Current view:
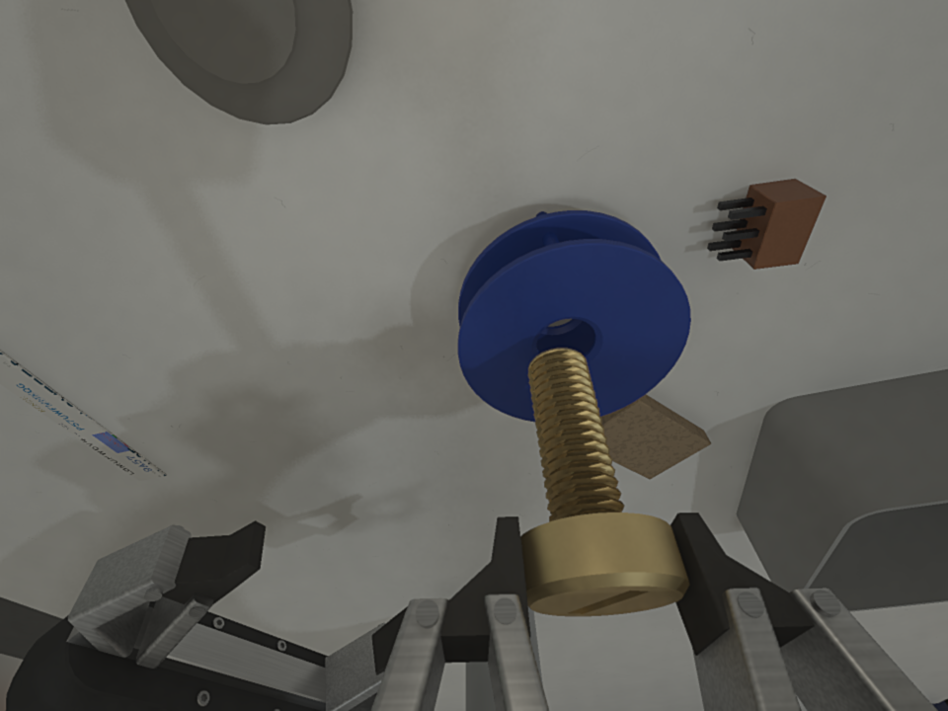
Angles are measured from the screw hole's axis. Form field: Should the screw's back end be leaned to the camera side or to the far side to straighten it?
The back end should be leaned 8° to the camera side.
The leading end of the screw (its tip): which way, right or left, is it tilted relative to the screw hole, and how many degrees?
Right, 3°
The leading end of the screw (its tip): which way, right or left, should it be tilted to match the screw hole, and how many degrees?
Left, 3°
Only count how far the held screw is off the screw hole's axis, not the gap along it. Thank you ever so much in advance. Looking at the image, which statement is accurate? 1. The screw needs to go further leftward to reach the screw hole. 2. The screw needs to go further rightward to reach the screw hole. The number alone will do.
2
